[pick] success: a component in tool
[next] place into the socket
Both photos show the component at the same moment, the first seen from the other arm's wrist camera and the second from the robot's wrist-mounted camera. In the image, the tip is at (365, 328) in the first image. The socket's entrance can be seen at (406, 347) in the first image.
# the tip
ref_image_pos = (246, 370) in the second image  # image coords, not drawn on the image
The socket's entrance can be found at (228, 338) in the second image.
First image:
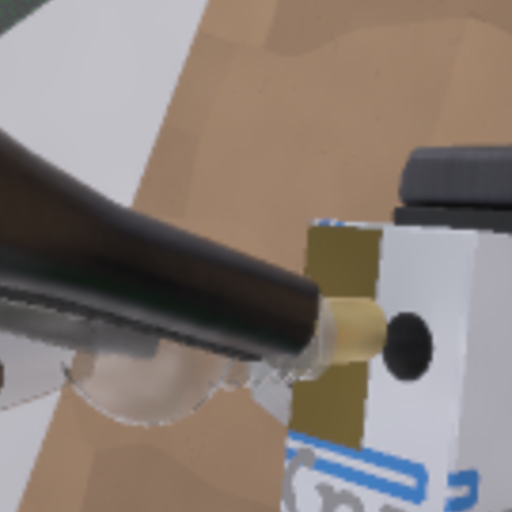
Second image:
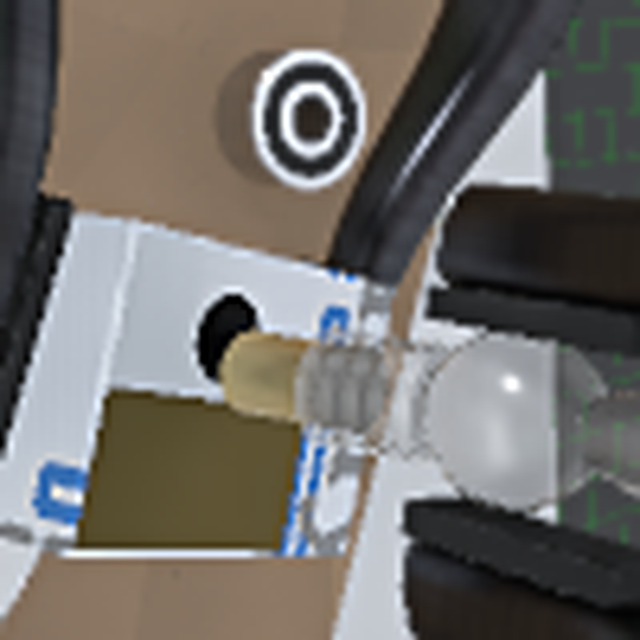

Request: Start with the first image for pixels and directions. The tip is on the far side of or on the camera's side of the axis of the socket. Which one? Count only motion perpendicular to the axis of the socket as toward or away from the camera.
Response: far side

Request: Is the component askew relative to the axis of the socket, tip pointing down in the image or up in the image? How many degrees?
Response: up, 3°
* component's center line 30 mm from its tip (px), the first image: (73, 349)
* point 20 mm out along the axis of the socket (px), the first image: (242, 351)
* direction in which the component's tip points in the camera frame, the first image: [0.65, 0.05, 0.76]
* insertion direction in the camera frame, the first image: [0.65, 0.10, 0.75]
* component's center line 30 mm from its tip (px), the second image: (600, 433)
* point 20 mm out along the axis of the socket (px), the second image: (436, 375)
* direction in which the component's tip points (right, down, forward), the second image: [-0.86, -0.07, 0.50]
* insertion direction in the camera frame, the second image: [-0.84, -0.07, 0.55]
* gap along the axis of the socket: 4 mm
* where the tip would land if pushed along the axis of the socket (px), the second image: (209, 363)
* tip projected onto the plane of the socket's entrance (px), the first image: (392, 328)

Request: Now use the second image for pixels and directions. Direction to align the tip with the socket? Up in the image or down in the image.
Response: up
